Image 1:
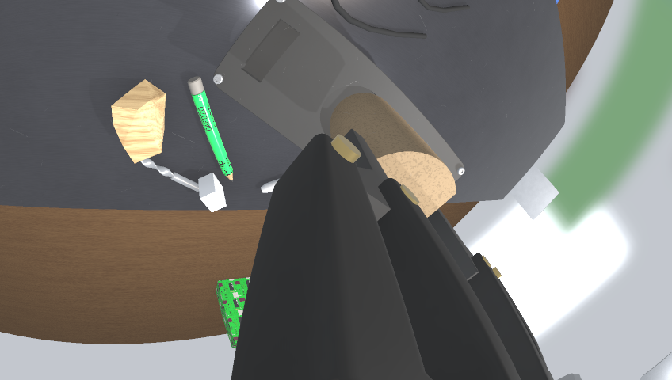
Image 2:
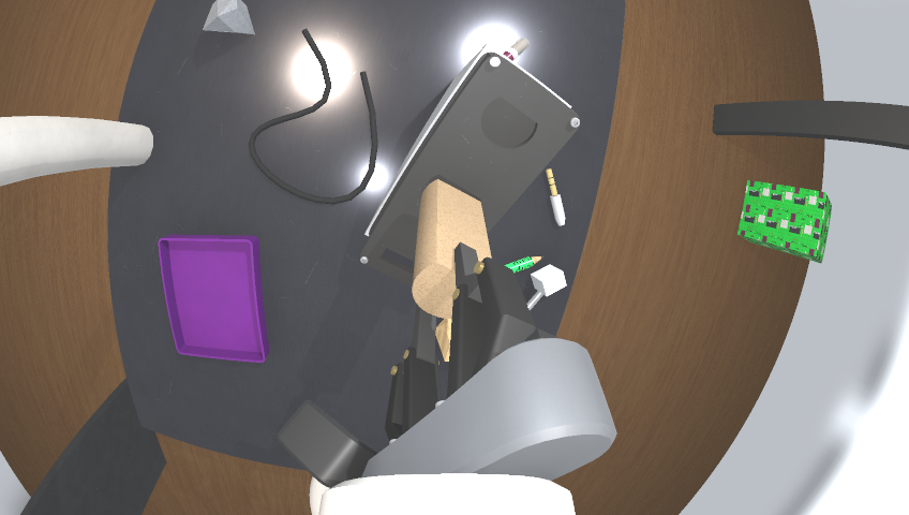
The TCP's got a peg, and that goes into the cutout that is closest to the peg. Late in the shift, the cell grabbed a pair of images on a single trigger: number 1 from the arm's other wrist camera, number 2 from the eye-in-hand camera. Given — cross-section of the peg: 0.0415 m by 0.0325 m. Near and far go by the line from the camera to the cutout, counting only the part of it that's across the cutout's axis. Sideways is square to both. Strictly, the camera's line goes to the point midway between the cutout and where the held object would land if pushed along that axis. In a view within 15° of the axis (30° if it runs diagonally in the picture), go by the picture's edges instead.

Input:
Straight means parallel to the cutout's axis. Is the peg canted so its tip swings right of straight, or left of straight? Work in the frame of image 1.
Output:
Right
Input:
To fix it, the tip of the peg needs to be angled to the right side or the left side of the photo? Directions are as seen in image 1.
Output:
It needs to be angled to the left side.
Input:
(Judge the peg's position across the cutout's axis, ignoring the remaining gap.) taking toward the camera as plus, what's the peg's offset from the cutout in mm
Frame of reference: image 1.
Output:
-3.6 mm
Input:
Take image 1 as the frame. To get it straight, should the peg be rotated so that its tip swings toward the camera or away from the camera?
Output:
Away from the camera
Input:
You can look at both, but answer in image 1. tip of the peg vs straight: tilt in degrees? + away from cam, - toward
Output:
-1.8°
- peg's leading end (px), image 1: (363, 124)
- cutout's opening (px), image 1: (352, 117)
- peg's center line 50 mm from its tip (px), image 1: (379, 161)
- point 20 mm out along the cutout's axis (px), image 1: (357, 125)
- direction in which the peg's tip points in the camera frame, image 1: [-0.05, -0.56, 0.83]
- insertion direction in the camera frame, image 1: [-0.08, -0.52, 0.85]
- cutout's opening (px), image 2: (450, 200)
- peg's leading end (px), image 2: (450, 203)
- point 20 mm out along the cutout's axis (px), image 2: (449, 214)
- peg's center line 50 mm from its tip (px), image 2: (452, 249)
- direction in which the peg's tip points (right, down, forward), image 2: [-0.03, -0.64, 0.77]
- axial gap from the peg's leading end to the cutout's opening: 13.3 mm
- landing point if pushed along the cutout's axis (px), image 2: (451, 194)
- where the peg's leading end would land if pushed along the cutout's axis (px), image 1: (359, 119)
